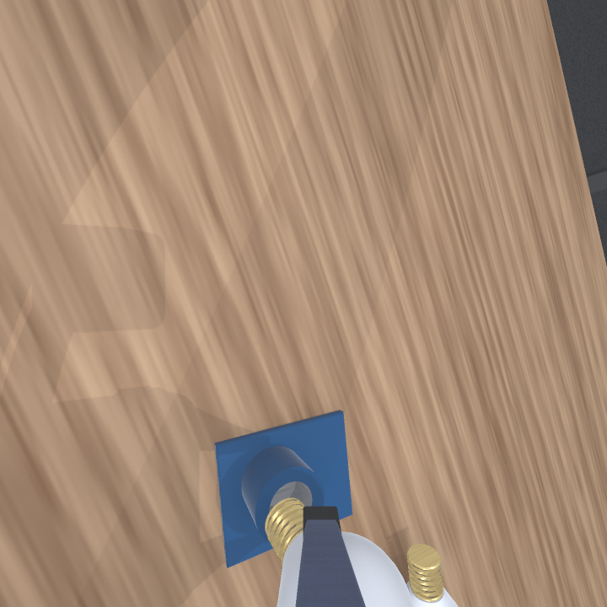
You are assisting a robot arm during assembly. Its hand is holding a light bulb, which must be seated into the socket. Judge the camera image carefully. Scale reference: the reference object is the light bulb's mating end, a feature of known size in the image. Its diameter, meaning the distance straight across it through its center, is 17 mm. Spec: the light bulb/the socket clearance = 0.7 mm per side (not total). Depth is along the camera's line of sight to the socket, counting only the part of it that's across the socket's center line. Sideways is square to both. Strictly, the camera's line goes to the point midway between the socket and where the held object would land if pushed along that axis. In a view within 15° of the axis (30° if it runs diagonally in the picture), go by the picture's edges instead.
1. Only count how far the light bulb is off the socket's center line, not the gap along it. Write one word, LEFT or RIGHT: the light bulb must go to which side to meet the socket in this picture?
RIGHT

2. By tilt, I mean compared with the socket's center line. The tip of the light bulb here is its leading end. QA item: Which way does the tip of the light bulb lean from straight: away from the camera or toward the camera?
The tip leans 9° toward the camera.
